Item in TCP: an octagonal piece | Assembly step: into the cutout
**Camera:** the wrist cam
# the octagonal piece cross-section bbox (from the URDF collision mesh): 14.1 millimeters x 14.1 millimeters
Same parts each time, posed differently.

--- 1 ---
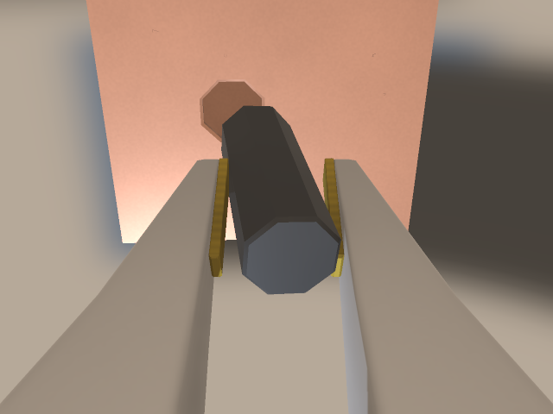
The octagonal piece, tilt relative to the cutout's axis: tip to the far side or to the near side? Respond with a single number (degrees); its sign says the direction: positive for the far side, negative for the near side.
-6

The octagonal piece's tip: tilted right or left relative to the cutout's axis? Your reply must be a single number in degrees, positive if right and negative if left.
-5

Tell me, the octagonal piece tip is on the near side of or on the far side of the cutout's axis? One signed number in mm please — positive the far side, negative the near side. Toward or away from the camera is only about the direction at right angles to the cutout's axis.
-2

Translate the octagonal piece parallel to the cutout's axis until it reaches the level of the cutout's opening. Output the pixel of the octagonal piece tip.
[252, 105]

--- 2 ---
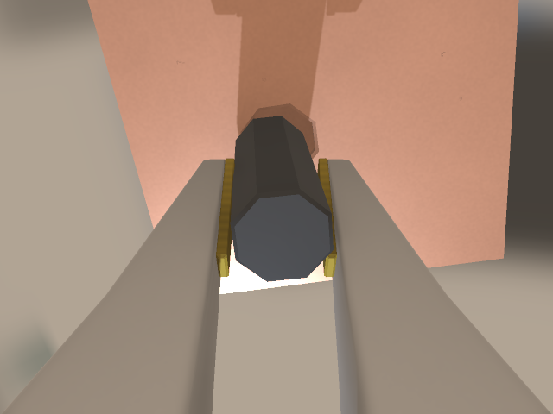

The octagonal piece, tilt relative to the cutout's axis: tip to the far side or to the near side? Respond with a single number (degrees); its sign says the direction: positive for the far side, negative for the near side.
3

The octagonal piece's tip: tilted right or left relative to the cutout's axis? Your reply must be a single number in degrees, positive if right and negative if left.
-2

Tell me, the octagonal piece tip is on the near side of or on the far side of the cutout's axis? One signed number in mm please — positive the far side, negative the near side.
1

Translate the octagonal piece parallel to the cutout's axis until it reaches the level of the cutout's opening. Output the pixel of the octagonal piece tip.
[270, 146]

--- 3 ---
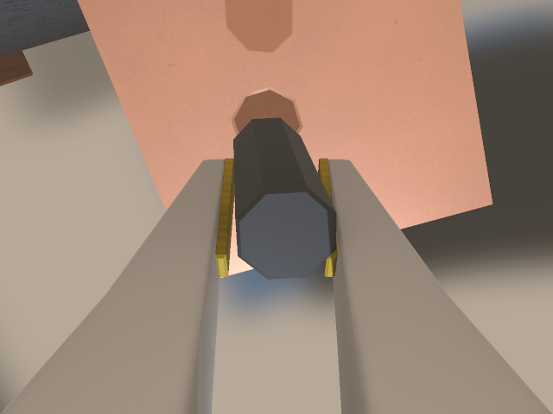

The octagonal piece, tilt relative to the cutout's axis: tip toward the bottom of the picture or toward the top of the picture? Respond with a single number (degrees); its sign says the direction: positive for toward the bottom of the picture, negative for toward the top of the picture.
0

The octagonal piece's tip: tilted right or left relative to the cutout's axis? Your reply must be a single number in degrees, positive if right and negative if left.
-5

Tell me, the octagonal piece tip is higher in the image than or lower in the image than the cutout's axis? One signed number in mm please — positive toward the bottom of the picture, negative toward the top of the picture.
2

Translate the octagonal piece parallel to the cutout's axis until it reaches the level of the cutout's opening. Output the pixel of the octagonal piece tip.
[268, 130]

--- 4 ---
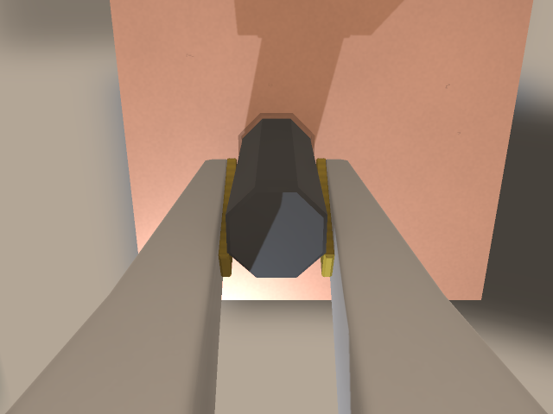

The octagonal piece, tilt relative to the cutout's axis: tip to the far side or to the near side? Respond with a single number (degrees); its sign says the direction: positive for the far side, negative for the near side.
0

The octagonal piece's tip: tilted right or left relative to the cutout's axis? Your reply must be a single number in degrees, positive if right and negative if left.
0

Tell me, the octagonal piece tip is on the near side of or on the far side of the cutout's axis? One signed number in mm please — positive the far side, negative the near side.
0

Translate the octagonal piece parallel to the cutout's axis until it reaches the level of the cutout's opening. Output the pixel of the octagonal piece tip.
[276, 150]
